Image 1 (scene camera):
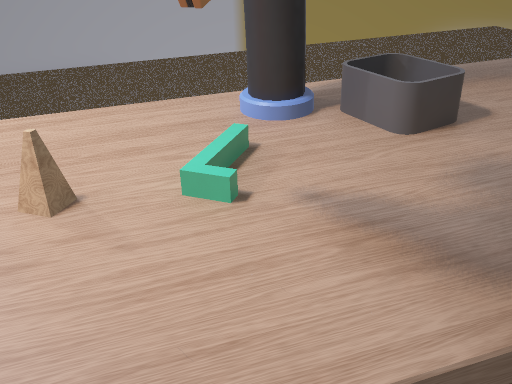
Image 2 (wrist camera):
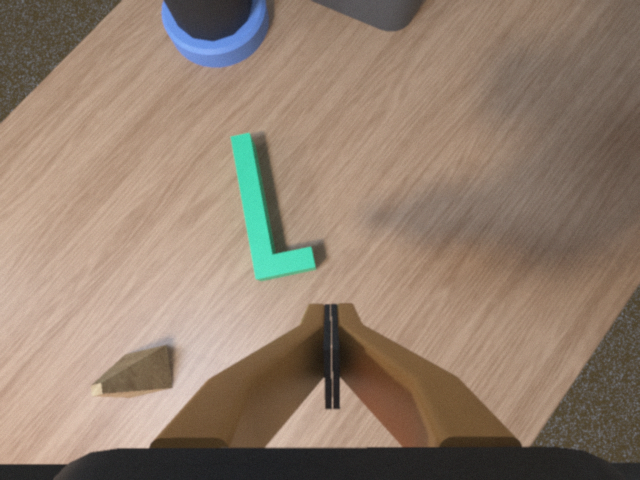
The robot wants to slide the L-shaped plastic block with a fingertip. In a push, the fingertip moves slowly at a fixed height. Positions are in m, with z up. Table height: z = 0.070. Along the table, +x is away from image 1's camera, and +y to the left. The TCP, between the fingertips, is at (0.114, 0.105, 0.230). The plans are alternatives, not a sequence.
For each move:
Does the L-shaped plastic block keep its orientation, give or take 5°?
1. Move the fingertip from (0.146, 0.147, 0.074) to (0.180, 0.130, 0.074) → Yes
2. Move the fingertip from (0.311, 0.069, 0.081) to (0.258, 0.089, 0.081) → Yes
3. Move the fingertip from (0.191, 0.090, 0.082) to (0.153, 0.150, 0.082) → No
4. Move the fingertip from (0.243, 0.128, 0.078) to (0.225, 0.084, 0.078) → No
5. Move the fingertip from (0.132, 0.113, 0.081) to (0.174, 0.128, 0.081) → No
